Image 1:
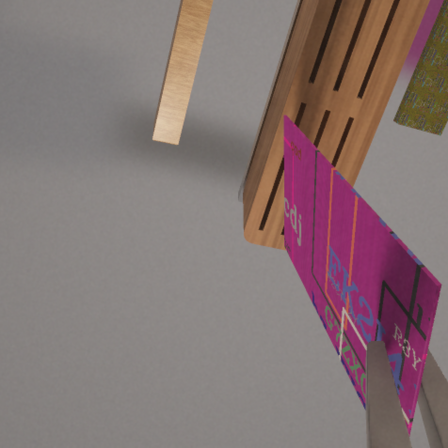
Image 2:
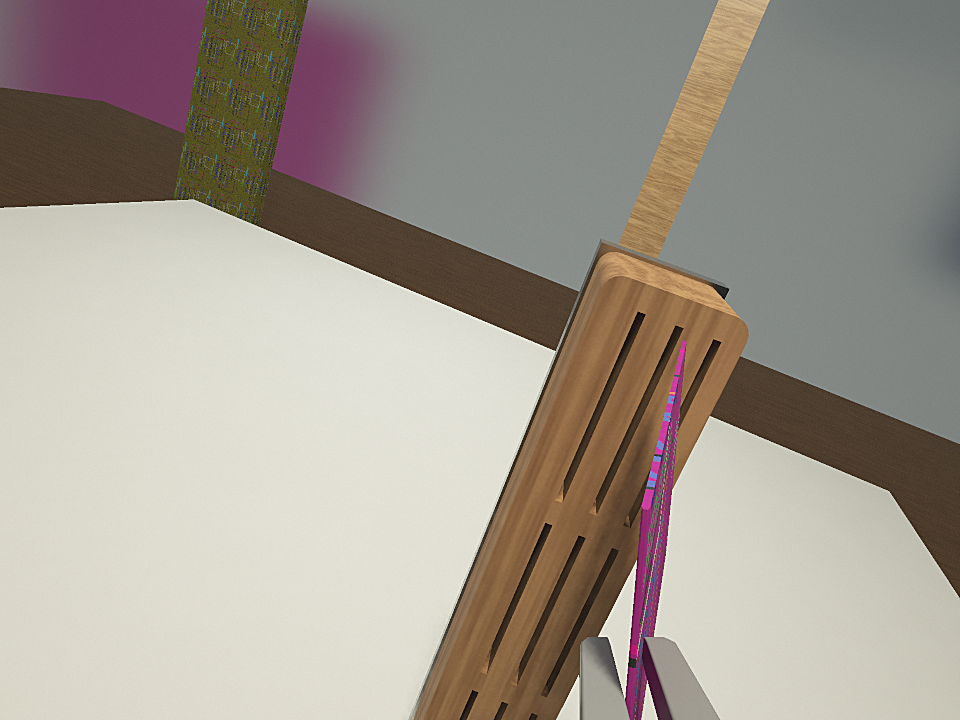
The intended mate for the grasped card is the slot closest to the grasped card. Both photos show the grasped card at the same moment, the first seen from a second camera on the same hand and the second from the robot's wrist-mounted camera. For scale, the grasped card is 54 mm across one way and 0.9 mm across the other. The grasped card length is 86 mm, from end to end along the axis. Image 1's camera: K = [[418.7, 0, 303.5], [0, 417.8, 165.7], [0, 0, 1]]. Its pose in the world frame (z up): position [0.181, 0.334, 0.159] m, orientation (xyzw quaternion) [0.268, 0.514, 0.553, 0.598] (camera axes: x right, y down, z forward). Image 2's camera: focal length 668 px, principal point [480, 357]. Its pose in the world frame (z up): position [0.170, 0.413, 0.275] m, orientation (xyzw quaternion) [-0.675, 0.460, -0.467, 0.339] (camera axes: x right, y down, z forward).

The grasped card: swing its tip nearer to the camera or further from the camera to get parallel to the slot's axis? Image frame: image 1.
further
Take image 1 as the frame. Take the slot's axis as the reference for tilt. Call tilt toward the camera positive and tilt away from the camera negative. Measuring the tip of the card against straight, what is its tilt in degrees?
+6°
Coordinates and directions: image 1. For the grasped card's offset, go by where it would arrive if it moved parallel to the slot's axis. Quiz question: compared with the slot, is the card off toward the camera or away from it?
Away from it
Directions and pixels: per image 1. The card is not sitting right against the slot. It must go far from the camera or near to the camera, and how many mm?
Near to the camera, by 2 mm.
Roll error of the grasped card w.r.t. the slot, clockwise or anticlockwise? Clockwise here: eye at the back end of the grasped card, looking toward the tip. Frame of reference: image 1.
anticlockwise
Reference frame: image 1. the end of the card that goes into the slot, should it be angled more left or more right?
right
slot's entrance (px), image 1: [281, 170]
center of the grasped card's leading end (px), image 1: [285, 185]
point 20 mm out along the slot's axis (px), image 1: [286, 193]
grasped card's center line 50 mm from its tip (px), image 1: [340, 273]
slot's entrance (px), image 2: [669, 438]
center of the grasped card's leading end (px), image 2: [673, 452]
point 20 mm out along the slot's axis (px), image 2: [680, 476]
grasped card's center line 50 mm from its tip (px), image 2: [654, 560]
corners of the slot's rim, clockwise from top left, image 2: [712, 340], [721, 343], [630, 527], [623, 524]
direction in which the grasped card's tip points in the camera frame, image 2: [0.33, -0.23, 0.92]
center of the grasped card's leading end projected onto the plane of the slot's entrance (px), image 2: [668, 433]
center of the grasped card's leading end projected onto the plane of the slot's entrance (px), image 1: [282, 173]
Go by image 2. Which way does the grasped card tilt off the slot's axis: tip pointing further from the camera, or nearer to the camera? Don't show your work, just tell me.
further
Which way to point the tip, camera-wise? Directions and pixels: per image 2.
Toward the camera.
